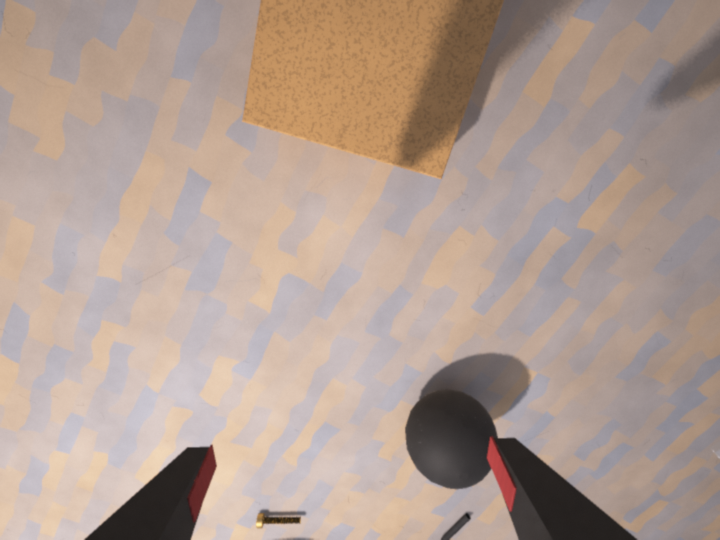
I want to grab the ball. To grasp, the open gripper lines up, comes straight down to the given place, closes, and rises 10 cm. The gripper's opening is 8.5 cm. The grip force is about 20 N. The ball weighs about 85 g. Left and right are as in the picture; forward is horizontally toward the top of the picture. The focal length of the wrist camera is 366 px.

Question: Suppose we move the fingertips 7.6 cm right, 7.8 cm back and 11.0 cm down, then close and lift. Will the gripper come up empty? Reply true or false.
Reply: true
